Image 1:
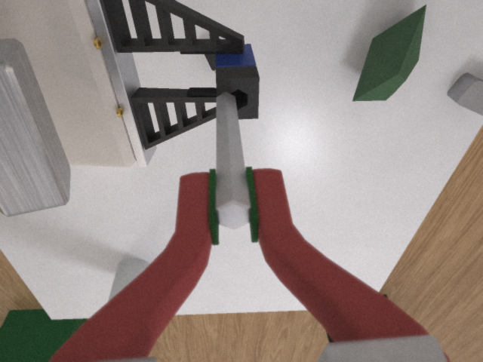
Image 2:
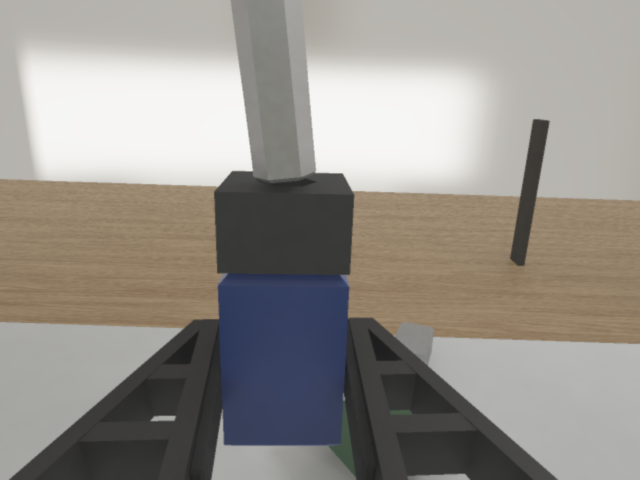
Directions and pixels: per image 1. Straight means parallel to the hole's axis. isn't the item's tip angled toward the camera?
no

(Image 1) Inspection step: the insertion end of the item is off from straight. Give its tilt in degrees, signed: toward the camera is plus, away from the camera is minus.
-6.6°

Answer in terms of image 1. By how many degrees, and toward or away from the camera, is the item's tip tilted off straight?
6.6 degrees, away from the camera.

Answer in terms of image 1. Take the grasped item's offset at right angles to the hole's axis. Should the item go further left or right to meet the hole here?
right
